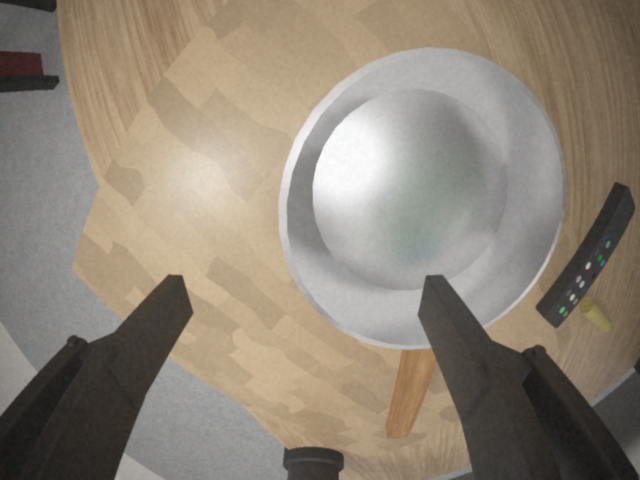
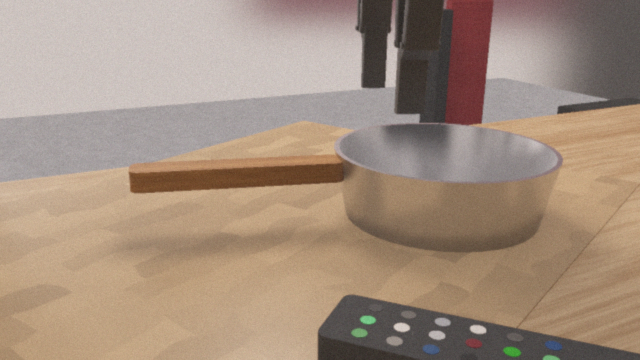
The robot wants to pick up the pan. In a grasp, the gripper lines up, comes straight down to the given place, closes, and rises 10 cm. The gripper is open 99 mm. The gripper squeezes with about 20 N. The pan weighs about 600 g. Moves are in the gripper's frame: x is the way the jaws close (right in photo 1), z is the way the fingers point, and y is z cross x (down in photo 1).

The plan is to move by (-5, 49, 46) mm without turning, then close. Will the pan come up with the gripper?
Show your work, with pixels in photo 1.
Open fingertips: (229, 315) and (380, 317)
Their height above the table: 26 mm
Way in: a finger hits the pan at (385, 347).
Answer: No.

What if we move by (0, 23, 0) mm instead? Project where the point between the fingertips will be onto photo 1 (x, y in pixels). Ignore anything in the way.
(303, 340)

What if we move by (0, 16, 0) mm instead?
(302, 329)

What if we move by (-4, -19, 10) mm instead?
(289, 245)

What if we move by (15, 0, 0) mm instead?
(338, 299)

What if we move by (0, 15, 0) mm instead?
(302, 327)

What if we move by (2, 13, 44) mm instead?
(310, 272)

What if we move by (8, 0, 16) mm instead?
(321, 278)

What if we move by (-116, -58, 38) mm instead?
(107, 165)
